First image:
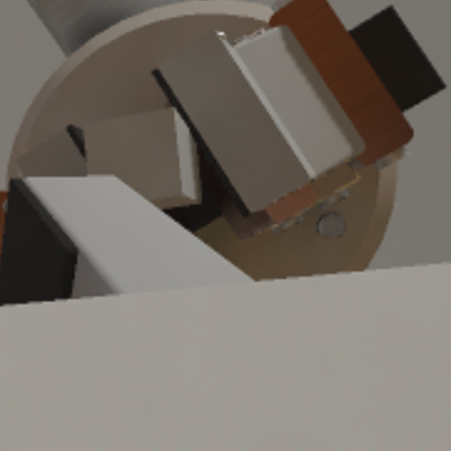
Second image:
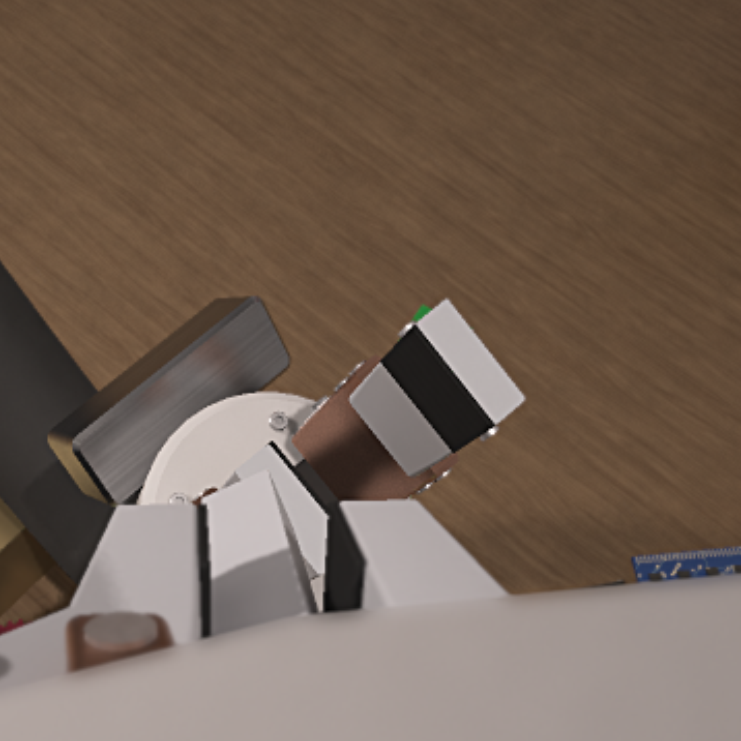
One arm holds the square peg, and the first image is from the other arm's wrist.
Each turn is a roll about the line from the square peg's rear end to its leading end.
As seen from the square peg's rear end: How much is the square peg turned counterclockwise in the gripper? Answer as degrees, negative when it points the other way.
+24
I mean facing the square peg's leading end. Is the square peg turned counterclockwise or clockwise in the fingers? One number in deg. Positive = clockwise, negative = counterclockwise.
+24
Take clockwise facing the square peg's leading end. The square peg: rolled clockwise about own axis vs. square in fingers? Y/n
yes
